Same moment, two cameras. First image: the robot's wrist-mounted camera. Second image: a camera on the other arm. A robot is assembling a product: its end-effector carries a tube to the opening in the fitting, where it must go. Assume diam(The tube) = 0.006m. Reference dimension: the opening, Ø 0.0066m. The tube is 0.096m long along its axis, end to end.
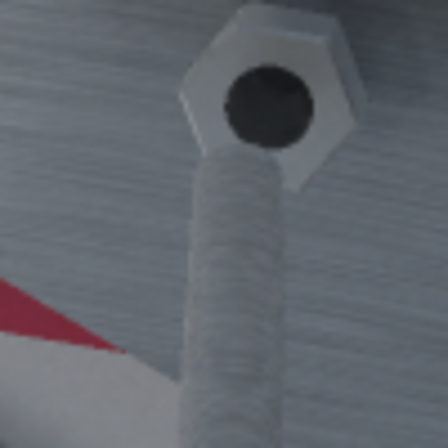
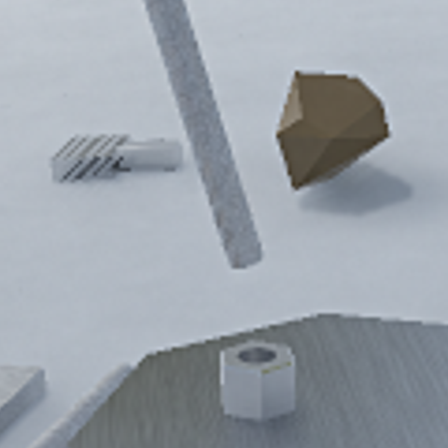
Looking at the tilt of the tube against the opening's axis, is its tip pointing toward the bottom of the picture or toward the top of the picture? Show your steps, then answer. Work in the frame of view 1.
Tip at (239,181)
20 mm back along its center line: (233,348)
If it were straight, that would be at (204,267)
The difference has a component of 84.0 px toward the bottom of the picture
At about 15.87 px/mm, that's 84.0 / 15.87 = 5.3 mm
Its back end leans asin(5.3 / 20) = 15° that way, so its tip points toward the top of the picture
Final answer: Up

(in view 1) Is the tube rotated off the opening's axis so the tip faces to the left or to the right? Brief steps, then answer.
Tip at (239,181)
20 mm back along its center line: (233,348)
If it were straight, that would be at (204,267)
The difference has a component of 26.6 px to the right
At about 16.79 px/mm, that's 26.6 / 16.79 = 1.6 mm
Its back end leans asin(1.6 / 20) = 5° that way, so its tip points to the left
Final answer: Left

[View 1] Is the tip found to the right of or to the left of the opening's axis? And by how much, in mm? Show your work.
Tip at (239,181), opening at (269,108)
Gap along the axis ≈ 17.3 mm
Pushed straight in, it lands at (263,122)
Its miss has a component of 6.0 px to the left
Scale that way ≈ 13.59 px/mm
Offset = 6.0 / 13.59 = 0.4 mm
Final answer: Left, 0.4 mm

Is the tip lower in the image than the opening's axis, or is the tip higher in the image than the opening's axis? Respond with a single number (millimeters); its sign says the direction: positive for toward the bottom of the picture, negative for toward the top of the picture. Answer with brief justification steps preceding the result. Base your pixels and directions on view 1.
Tip at (239,181), opening at (269,108)
Gap along the axis ≈ 17.3 mm
Pushed straight in, it lands at (263,122)
Its miss has a component of 14.1 px toward the bottom of the picture
Scale that way ≈ 13.01 px/mm
Offset = 14.1 / 13.01 = 1.1 mm
Final answer: +1.1

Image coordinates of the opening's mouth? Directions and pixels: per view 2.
(256,355)

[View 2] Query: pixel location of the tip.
(246,259)

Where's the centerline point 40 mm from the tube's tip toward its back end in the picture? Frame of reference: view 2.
(177,43)

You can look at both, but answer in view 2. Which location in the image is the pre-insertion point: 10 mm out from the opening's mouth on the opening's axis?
(254,300)

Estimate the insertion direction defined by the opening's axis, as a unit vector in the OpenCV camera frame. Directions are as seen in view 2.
[0.05, 0.96, 0.26]

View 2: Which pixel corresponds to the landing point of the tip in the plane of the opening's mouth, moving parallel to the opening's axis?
(249,355)

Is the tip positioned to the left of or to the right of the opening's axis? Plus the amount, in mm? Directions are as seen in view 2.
Left, 1.2 mm

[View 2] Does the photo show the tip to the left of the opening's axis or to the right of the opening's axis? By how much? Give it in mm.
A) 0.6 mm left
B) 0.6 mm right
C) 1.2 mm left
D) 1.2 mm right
C
